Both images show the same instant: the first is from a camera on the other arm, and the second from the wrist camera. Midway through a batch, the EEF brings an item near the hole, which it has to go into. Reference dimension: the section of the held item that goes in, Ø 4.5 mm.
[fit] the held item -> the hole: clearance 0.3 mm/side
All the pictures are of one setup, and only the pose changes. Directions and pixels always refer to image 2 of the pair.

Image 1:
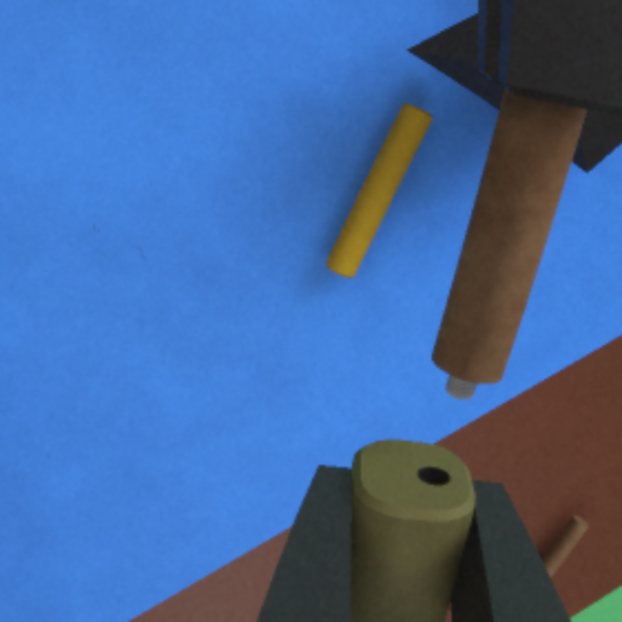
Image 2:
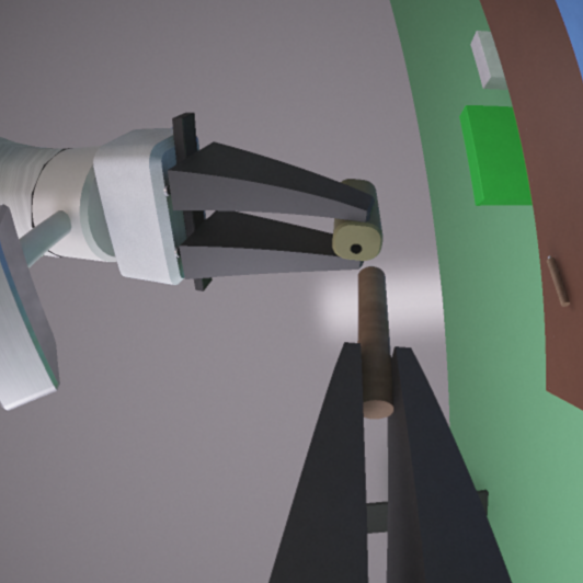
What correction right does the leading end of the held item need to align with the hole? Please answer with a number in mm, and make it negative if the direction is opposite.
-6

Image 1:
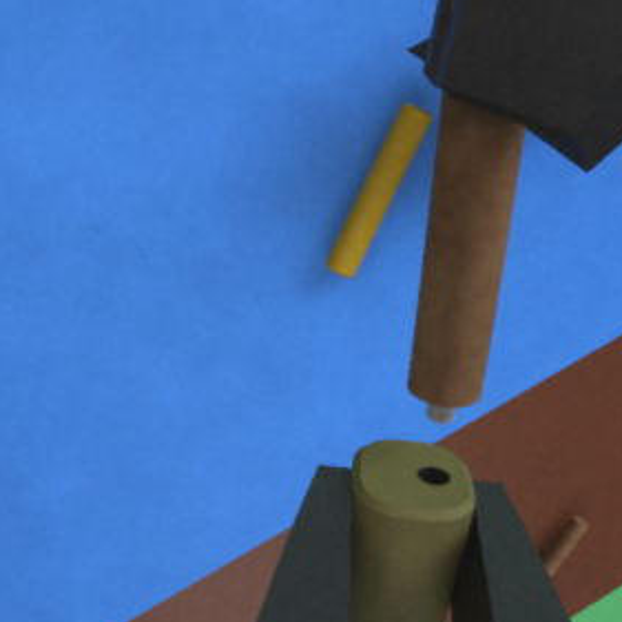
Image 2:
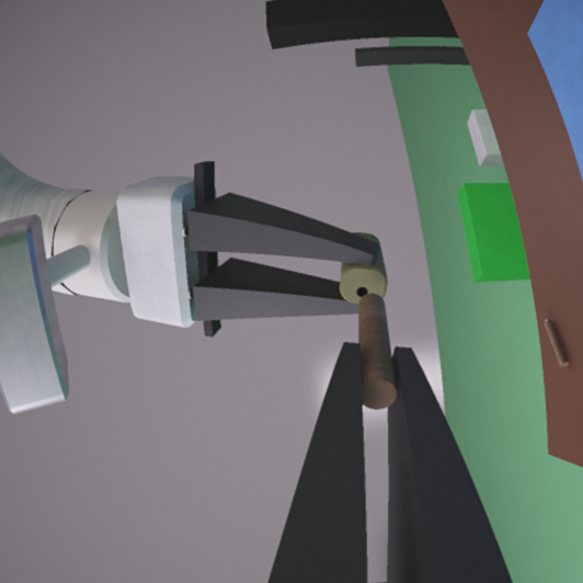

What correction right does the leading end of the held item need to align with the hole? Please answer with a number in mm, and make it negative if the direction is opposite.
-4

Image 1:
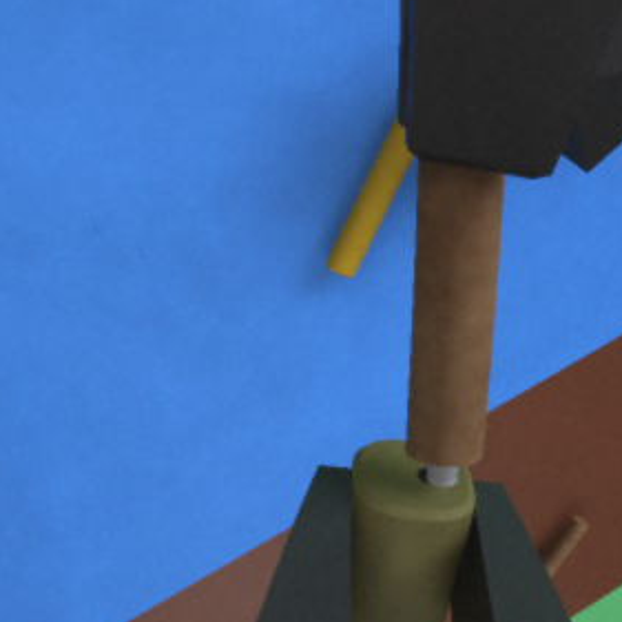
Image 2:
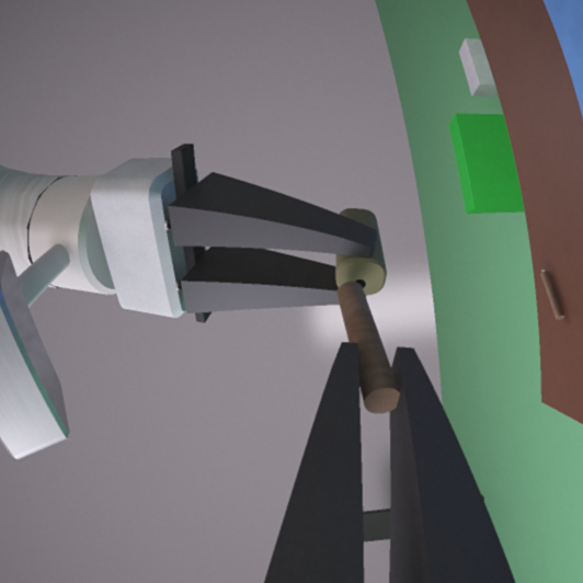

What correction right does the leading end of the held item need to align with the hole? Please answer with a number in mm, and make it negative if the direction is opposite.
5

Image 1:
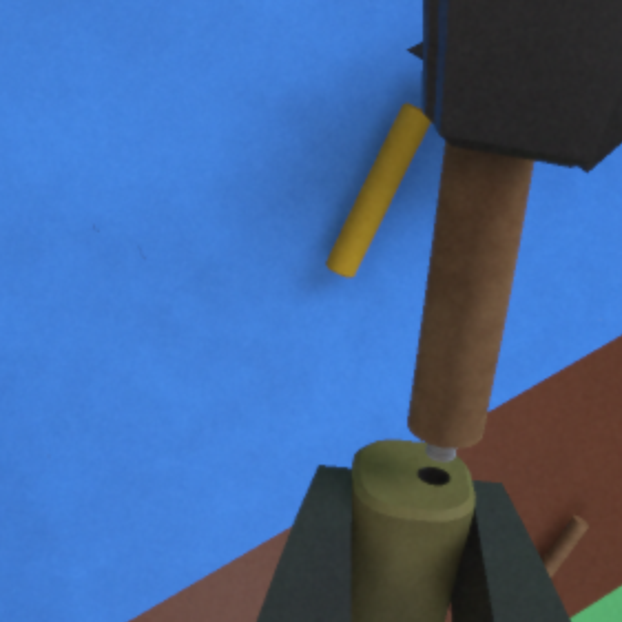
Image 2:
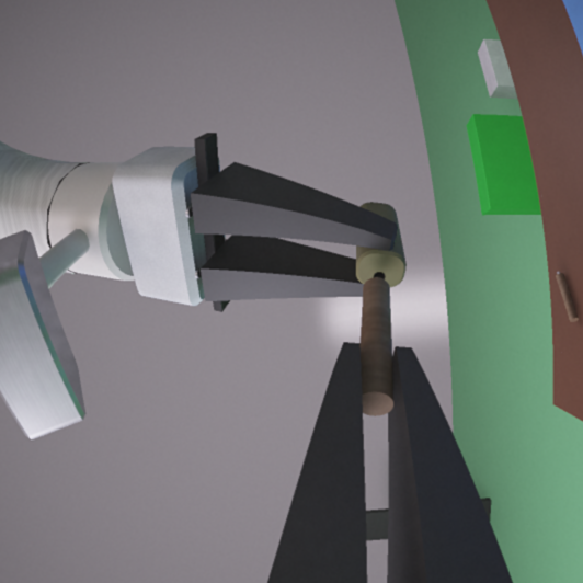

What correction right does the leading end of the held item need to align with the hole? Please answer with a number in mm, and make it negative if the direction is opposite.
1

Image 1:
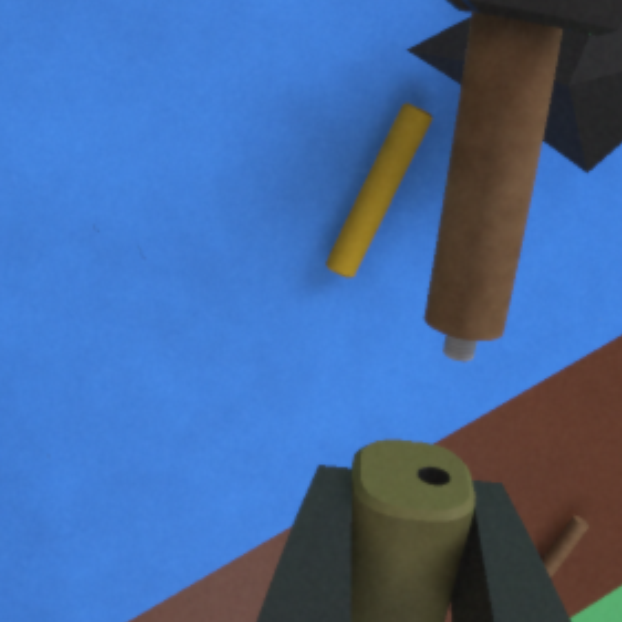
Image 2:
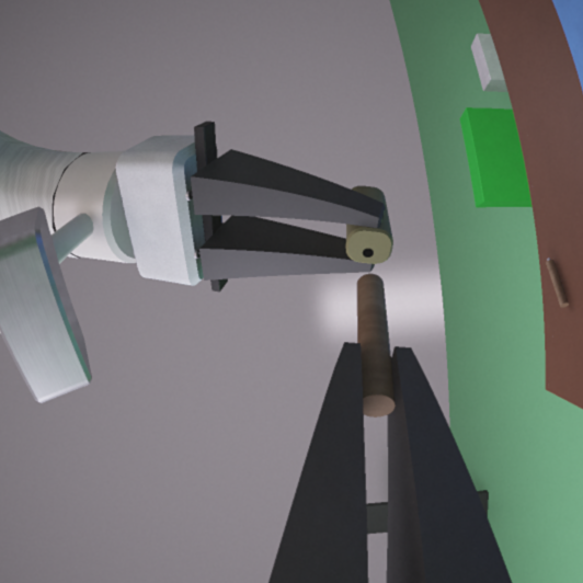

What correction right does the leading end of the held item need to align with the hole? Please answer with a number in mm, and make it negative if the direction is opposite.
0
